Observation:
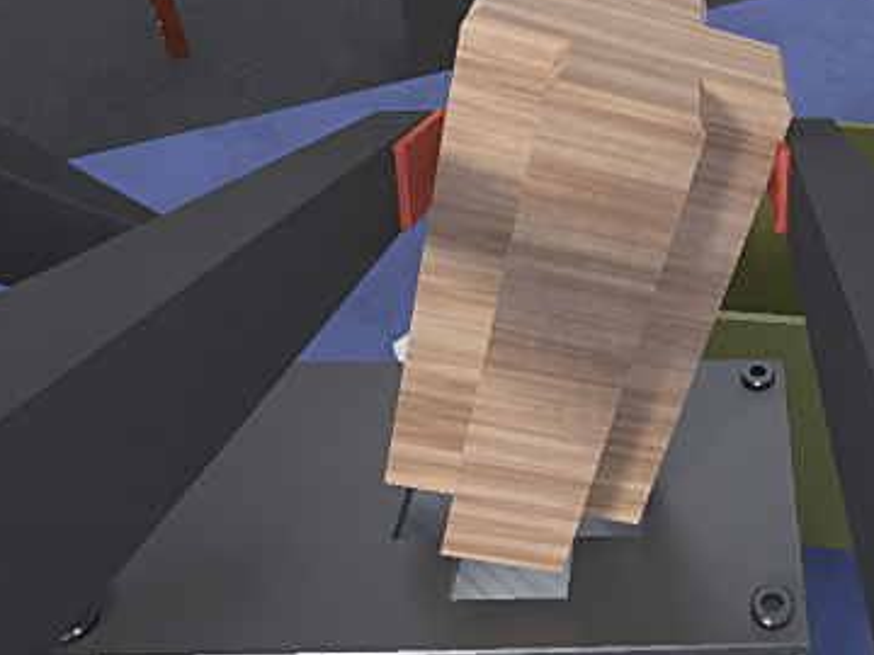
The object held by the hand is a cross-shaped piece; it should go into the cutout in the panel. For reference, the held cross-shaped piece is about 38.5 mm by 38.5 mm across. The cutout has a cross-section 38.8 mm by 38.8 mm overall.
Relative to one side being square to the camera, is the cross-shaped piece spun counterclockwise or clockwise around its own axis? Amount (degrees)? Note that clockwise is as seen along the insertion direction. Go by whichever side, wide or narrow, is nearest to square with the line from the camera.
3 degrees counterclockwise

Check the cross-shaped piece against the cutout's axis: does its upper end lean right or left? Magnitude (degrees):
15 degrees right

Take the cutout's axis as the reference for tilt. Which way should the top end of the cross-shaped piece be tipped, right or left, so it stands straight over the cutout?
It should be tipped left.

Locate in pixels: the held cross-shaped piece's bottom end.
(522, 465)

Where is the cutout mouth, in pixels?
(526, 491)

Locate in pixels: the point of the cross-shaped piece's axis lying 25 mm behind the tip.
(553, 352)

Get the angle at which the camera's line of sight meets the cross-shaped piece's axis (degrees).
41

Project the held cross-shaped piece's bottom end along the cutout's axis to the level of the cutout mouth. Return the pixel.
(526, 492)

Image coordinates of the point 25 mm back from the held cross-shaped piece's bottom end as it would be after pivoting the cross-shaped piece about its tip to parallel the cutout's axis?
(506, 351)

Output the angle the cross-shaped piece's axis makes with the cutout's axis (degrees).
15
